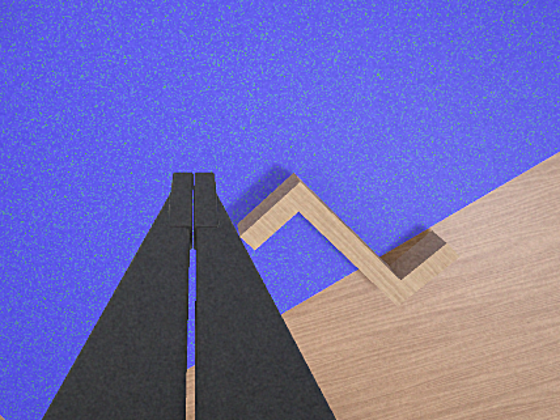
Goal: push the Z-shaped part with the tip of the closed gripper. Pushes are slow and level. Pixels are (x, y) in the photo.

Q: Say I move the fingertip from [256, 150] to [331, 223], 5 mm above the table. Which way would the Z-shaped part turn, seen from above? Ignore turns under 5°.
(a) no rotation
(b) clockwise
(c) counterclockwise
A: a
